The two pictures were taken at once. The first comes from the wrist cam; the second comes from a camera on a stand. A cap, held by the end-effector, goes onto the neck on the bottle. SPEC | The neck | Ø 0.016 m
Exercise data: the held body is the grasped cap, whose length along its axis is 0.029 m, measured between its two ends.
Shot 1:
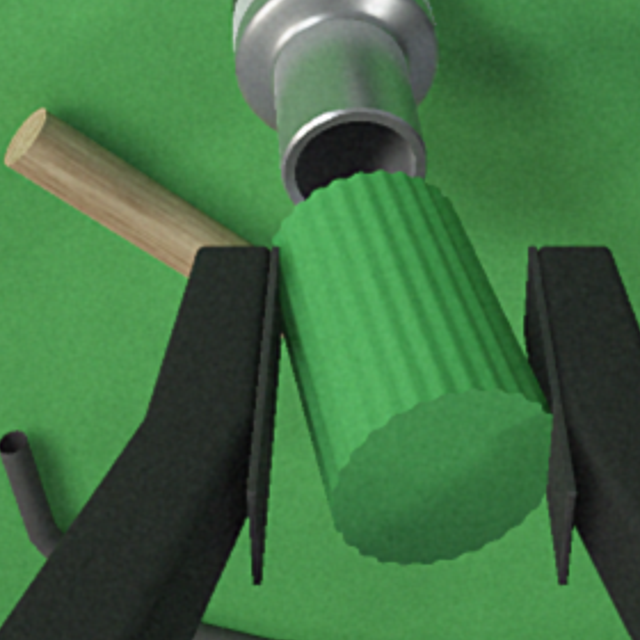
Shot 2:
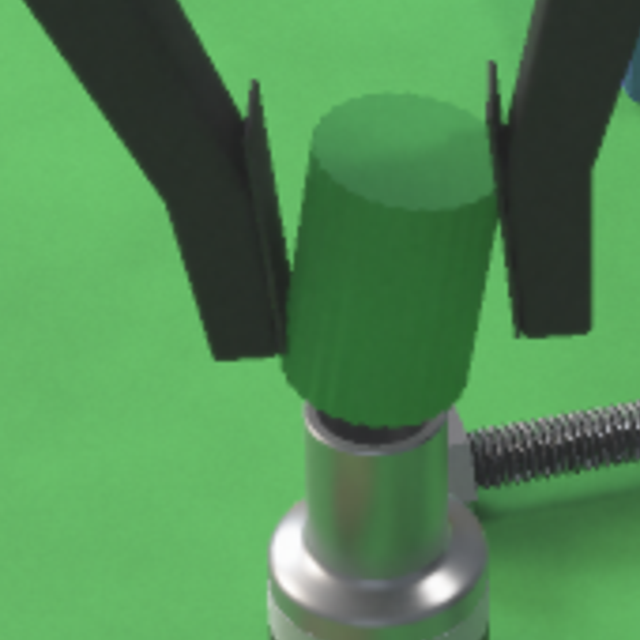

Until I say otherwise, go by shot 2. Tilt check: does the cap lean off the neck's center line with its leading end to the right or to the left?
left
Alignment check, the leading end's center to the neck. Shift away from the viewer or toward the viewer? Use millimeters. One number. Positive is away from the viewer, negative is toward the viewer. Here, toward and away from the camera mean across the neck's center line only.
3.6
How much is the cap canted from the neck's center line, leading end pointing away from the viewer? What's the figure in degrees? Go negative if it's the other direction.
1
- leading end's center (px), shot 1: (364, 251)
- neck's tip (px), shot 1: (355, 170)
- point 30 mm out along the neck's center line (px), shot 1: (389, 386)
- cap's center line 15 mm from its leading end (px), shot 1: (404, 359)
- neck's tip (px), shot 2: (375, 406)
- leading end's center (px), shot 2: (373, 364)
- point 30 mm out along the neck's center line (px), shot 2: (371, 184)
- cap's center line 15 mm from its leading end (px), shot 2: (392, 254)
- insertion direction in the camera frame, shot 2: [0.00, 0.86, 0.51]
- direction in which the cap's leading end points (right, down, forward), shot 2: [-0.15, 0.85, 0.51]
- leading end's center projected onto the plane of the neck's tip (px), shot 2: (374, 427)
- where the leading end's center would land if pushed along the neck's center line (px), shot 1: (356, 196)
